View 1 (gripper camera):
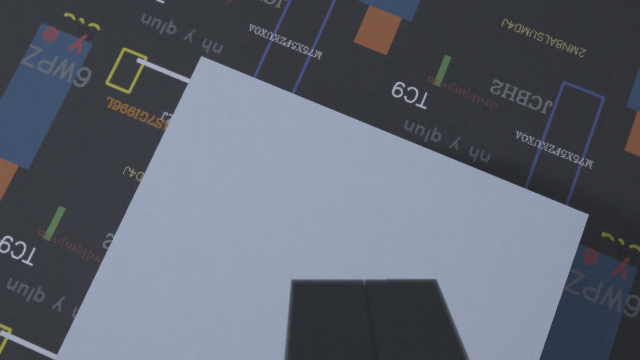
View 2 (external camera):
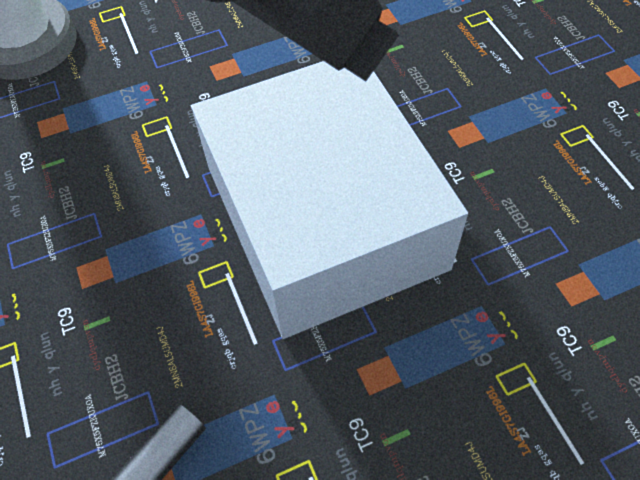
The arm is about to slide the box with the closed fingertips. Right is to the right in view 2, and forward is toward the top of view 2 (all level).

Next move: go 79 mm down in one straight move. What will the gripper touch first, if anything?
Nothing
